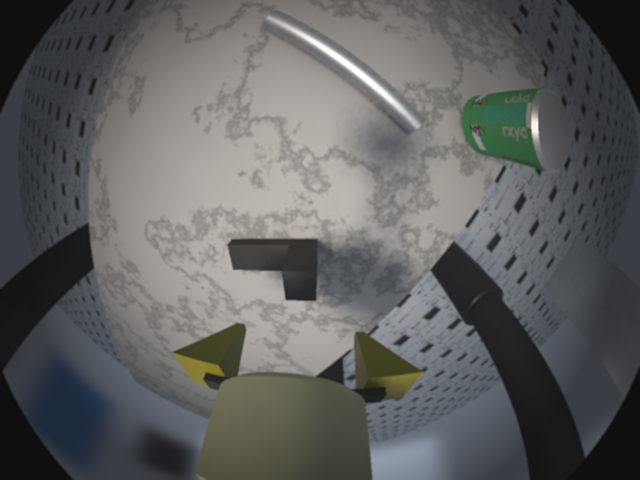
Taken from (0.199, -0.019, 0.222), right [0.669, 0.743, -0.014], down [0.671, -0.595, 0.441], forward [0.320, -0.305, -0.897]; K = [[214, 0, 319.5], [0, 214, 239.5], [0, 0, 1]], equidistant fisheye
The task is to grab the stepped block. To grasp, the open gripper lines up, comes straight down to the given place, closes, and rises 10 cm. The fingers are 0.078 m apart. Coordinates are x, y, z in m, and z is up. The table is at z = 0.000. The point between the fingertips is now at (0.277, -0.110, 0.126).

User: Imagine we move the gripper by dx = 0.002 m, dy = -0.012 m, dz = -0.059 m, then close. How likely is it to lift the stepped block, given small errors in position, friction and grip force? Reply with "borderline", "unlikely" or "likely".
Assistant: borderline
